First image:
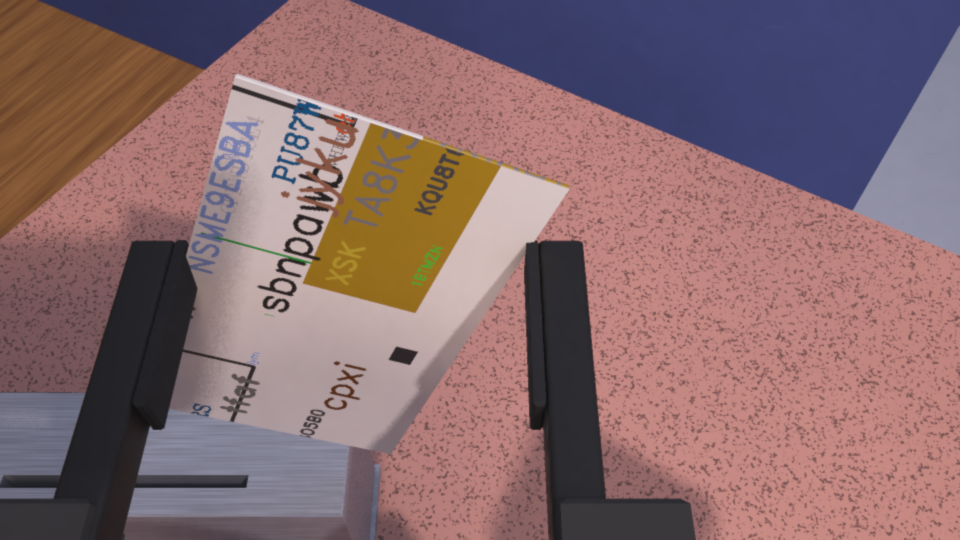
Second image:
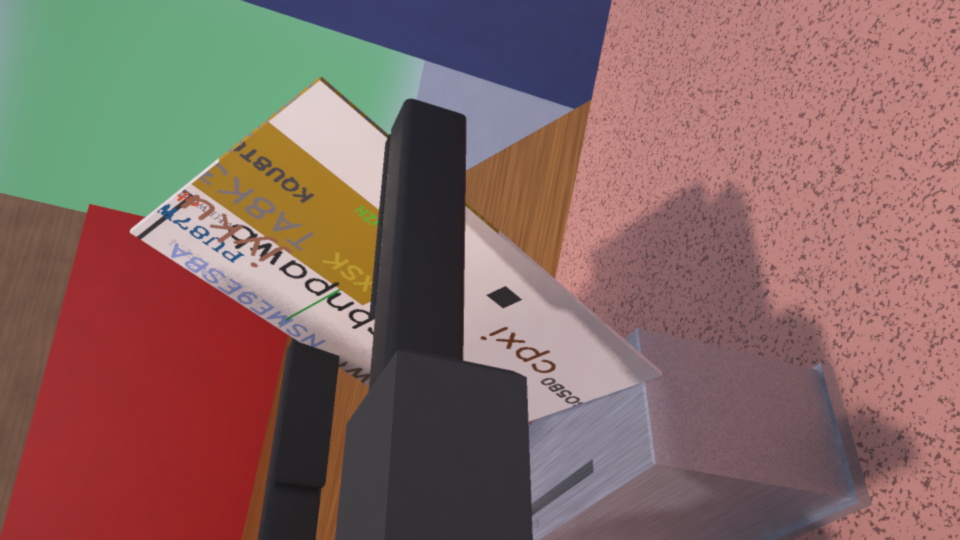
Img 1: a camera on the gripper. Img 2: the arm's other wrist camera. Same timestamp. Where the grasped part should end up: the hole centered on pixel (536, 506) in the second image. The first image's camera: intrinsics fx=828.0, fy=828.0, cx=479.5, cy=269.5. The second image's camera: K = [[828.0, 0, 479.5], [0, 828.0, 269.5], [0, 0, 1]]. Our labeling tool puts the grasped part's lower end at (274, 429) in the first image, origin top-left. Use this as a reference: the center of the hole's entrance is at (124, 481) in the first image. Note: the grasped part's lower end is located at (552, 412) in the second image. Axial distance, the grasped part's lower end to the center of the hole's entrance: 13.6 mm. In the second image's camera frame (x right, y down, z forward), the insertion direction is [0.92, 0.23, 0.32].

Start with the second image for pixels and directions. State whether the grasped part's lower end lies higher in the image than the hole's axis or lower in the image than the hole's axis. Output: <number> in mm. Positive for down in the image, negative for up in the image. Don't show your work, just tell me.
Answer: -21.2
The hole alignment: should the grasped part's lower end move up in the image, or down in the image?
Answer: down
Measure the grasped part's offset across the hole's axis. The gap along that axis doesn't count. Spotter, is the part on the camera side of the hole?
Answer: Yes
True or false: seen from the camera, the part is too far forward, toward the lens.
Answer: True
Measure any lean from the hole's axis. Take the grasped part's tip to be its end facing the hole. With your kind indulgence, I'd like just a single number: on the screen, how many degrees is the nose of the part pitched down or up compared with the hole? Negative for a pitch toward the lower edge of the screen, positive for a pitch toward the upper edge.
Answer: -18°
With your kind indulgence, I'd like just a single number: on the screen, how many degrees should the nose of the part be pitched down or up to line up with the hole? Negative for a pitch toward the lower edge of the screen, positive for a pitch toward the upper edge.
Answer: +18°
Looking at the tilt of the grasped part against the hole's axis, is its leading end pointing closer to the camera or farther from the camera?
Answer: farther
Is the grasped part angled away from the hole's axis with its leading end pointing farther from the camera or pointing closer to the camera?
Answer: farther
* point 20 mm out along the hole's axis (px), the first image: (90, 446)
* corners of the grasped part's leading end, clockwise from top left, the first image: (153, 402), (385, 450), (384, 453), (152, 406)
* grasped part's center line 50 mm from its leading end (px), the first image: (342, 284)
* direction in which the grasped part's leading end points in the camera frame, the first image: [-0.41, 0.65, 0.65]
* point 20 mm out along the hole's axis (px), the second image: (460, 495)
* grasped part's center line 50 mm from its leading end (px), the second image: (379, 284)
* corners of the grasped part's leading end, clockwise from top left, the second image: (465, 440), (656, 374), (656, 378), (464, 444)
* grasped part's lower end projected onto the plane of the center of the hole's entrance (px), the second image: (608, 422)
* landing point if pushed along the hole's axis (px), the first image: (286, 453)
